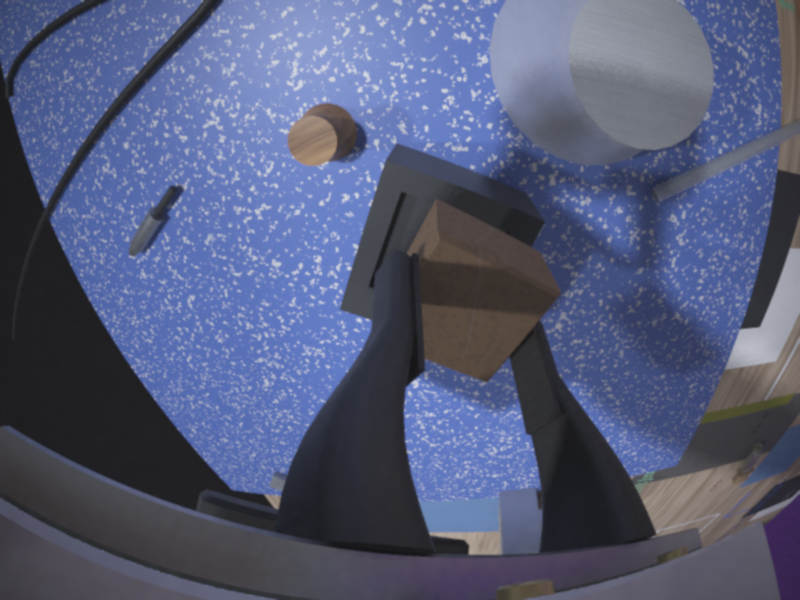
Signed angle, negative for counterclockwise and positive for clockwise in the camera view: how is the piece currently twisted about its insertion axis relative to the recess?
6°
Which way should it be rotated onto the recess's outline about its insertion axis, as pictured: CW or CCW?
CCW
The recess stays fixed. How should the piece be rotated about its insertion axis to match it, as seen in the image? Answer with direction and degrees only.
counterclockwise 6 degrees
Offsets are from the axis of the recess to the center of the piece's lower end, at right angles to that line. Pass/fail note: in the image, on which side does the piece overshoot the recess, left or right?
Right
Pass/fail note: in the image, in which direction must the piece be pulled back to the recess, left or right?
Left
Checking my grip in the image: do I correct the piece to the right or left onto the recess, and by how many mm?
Left, 7.0 mm
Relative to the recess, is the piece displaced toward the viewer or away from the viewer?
Toward the viewer
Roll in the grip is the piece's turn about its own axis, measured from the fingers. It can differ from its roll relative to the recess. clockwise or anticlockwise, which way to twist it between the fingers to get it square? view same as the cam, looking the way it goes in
clockwise
